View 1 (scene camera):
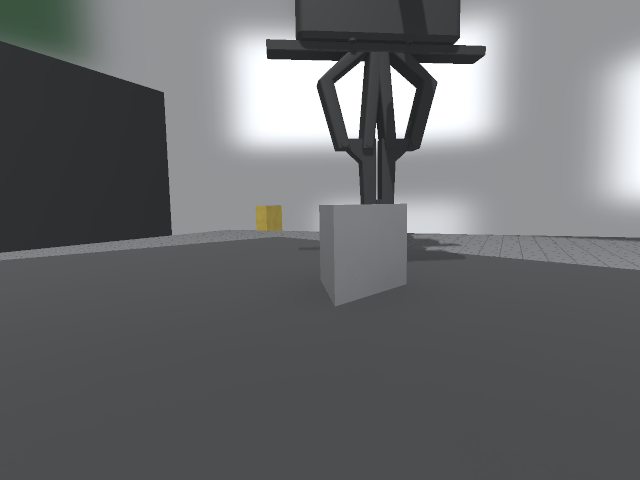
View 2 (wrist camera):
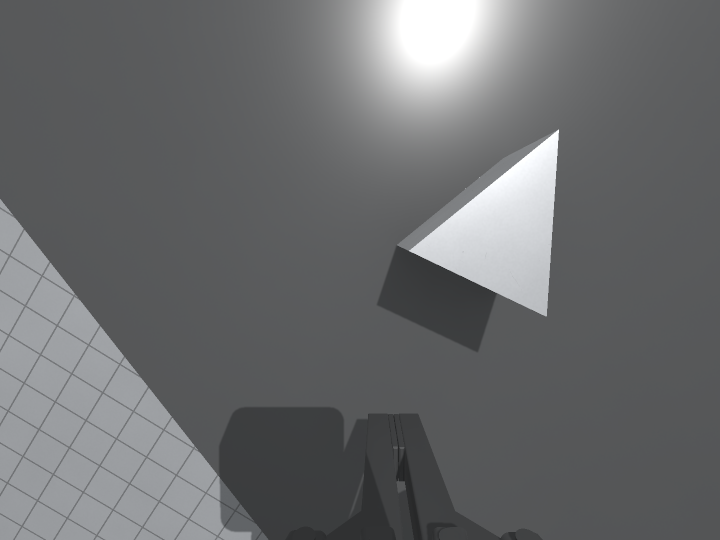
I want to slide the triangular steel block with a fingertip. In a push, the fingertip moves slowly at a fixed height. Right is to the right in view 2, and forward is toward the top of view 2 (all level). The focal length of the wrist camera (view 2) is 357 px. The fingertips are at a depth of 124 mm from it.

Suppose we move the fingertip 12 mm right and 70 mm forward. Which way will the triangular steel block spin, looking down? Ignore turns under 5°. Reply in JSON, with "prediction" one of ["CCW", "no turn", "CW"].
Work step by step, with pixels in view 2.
The push goes from (393, 428) to (431, 226).
In view 2, it goes mostly up.
The center of mass is at (481, 233).
The push's line passes left of the center of mass.
Pushing up, left of the center of mass, turns it clockwise.
Answer: {"prediction": "CW"}

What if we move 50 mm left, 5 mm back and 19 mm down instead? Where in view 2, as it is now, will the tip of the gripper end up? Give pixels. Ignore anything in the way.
(264, 412)
